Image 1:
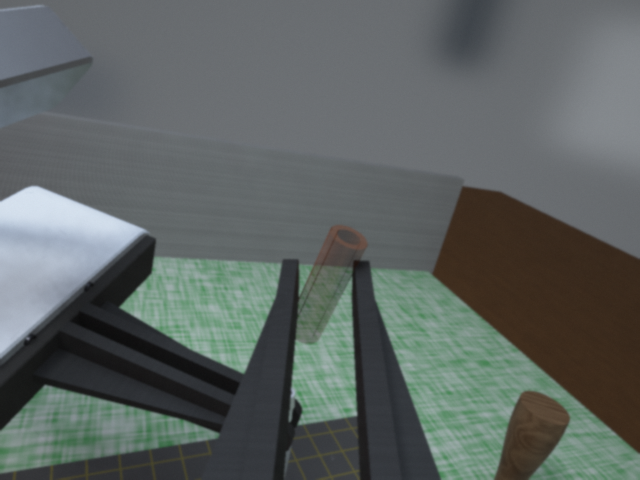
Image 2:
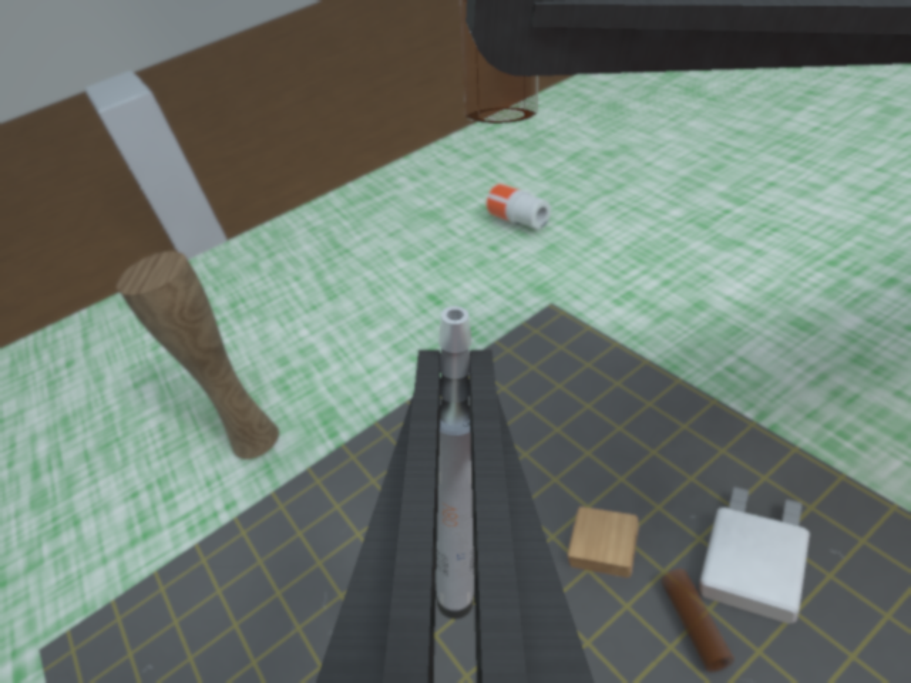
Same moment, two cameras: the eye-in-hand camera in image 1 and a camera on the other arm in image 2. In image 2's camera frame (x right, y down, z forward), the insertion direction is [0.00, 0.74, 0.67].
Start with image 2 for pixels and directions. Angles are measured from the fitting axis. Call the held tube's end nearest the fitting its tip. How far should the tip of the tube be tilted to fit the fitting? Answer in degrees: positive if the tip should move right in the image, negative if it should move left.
-3°
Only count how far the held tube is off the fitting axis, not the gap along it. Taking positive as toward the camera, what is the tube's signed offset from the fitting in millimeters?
-2.6 mm
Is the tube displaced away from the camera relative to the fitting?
Yes
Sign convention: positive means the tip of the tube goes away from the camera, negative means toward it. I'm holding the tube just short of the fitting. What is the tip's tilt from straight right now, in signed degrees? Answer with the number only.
-11
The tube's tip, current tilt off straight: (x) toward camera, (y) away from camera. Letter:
x
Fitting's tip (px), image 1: [287, 392]
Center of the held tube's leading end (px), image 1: [303, 331]
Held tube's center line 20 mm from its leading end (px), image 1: [325, 285]
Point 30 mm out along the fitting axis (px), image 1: [298, 336]
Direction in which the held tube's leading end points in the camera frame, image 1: [-0.35, 0.79, 0.49]
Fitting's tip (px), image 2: [455, 314]
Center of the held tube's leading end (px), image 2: [501, 115]
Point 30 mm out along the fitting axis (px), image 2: [455, 178]
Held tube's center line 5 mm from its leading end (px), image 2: [500, 82]
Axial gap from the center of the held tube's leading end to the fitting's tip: 39.9 mm
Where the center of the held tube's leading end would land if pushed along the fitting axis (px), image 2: [492, 307]
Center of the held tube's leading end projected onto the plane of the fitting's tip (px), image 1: [288, 409]
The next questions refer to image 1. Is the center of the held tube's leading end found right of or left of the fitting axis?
Right
